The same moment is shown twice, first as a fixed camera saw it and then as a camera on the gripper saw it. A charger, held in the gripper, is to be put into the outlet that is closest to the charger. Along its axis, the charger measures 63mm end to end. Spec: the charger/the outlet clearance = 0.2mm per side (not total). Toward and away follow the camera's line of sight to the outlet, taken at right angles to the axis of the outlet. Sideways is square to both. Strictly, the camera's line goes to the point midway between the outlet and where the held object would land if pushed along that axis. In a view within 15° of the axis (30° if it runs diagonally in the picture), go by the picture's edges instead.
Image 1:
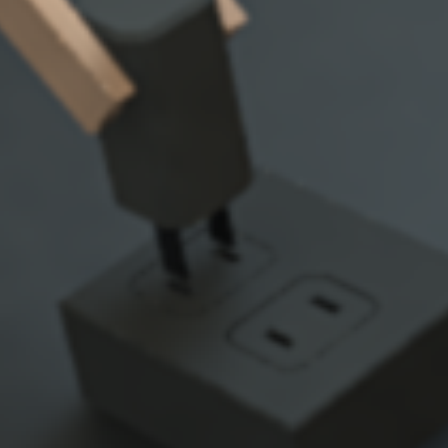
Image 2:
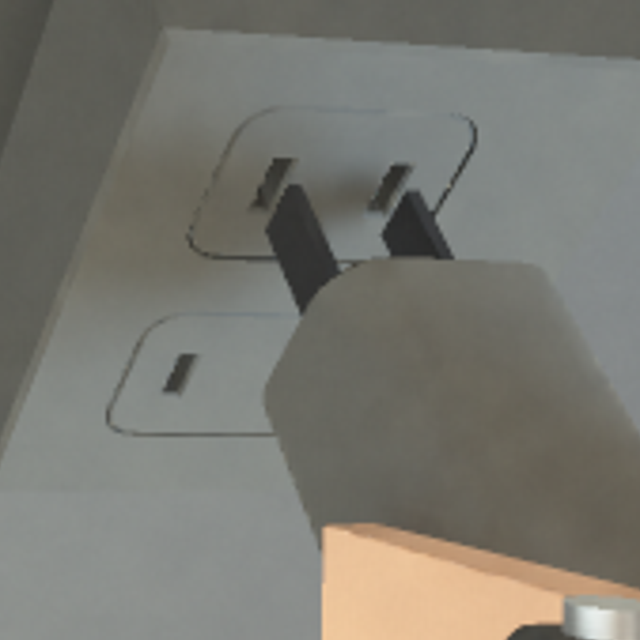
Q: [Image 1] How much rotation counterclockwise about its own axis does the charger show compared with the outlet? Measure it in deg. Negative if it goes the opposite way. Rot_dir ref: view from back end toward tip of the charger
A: 0
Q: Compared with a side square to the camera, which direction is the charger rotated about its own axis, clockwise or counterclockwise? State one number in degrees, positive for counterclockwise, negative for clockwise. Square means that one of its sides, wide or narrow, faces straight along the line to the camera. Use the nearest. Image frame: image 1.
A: 35
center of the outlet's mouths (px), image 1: (202, 270)
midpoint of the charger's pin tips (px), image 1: (200, 259)
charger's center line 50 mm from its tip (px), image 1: (154, 54)
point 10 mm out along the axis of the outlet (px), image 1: (194, 231)
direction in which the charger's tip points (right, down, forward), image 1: [0.13, 0.83, 0.54]
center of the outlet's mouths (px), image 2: (331, 188)
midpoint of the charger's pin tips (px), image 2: (340, 207)
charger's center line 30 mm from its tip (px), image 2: (453, 446)
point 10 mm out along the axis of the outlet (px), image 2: (364, 260)
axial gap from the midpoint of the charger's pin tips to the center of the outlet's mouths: 2.7 mm
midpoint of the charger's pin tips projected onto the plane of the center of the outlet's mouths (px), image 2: (331, 189)
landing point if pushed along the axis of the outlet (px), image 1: (203, 270)
